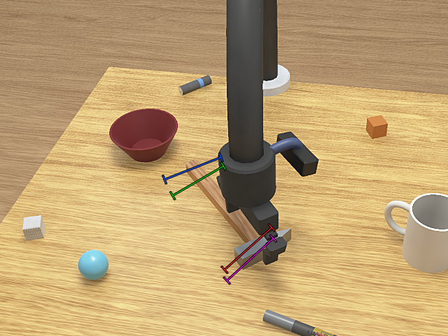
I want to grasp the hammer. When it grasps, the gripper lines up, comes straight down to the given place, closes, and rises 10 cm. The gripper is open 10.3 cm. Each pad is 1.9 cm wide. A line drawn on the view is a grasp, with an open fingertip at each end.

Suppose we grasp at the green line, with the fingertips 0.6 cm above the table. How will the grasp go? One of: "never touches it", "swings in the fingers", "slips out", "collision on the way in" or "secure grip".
swings in the fingers
